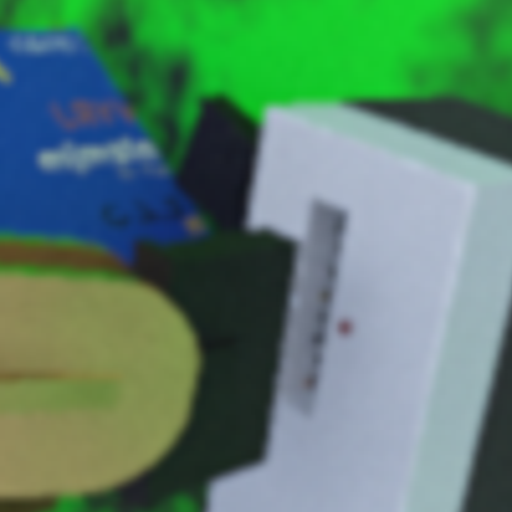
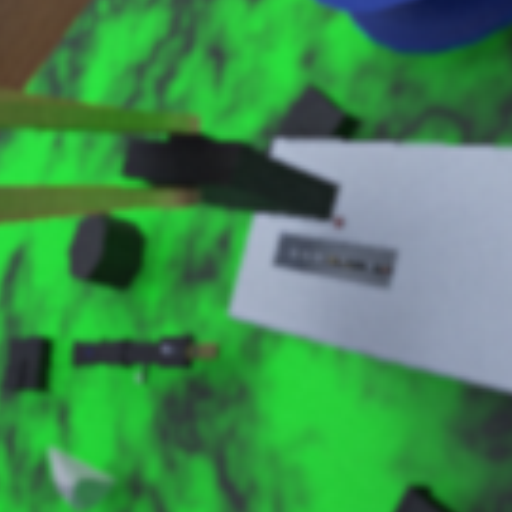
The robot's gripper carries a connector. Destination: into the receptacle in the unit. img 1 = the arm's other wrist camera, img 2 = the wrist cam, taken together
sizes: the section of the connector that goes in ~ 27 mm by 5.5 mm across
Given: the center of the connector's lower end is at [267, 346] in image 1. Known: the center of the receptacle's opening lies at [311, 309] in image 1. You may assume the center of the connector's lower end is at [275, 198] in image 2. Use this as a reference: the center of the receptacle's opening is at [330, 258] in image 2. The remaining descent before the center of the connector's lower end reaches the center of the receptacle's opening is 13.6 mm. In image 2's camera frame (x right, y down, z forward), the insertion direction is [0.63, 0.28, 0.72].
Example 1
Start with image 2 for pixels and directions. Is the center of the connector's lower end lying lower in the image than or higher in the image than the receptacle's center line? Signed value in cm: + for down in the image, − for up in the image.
-0.6
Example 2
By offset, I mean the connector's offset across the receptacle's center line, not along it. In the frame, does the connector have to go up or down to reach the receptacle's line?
It has to go down in the frame.
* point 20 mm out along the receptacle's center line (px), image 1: [189, 339]
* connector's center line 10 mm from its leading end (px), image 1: [201, 364]
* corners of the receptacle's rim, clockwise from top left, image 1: [312, 196], [348, 211], [311, 418], [277, 399]
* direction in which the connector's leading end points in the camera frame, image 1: [0.58, -0.23, 0.78]
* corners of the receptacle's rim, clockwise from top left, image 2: [280, 231], [399, 249], [389, 289], [271, 266]
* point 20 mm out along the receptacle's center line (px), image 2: [232, 226]
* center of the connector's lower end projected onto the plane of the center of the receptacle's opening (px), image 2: [338, 221]
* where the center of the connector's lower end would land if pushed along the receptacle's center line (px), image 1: [347, 325]
